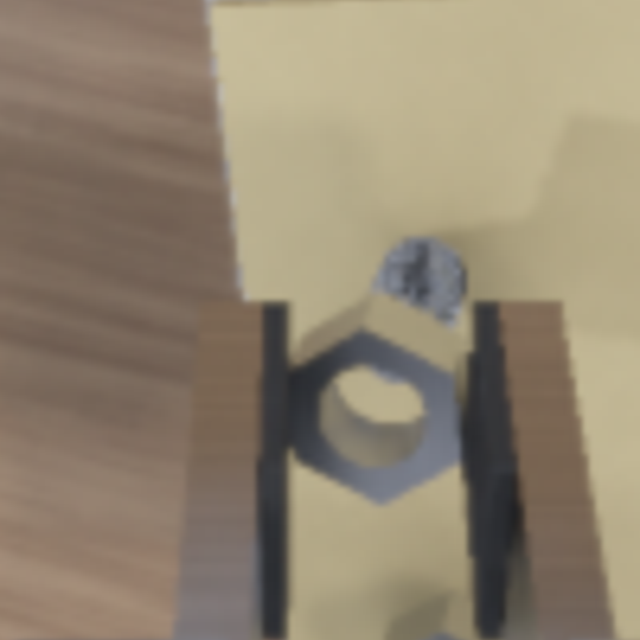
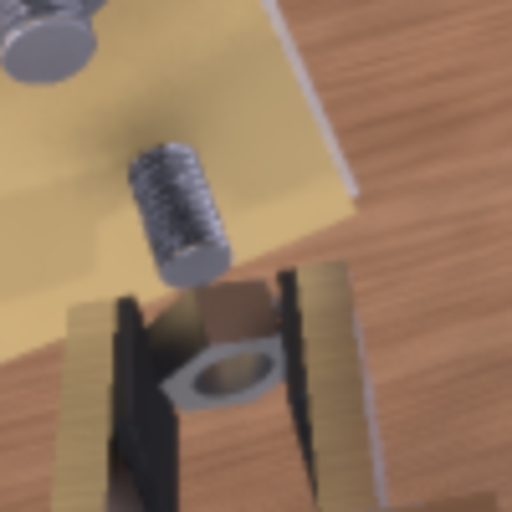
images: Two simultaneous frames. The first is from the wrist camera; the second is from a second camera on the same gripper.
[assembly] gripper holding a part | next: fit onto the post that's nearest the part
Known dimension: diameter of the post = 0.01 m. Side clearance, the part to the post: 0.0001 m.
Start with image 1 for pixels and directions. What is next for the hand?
It's lined up and straight, so slide it straight on.

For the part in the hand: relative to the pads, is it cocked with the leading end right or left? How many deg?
right, 12 degrees
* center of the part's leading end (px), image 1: [387, 376]
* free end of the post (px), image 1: [399, 343]
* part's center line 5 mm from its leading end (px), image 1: [378, 400]
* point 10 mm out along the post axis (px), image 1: [382, 389]
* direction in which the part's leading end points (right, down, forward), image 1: [0.20, -0.26, 0.94]
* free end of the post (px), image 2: [197, 268]
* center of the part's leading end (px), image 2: [213, 316]
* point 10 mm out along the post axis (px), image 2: [219, 335]
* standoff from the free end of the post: 7.2 mm
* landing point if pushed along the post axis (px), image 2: [197, 268]
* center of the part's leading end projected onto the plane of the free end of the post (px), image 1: [399, 343]
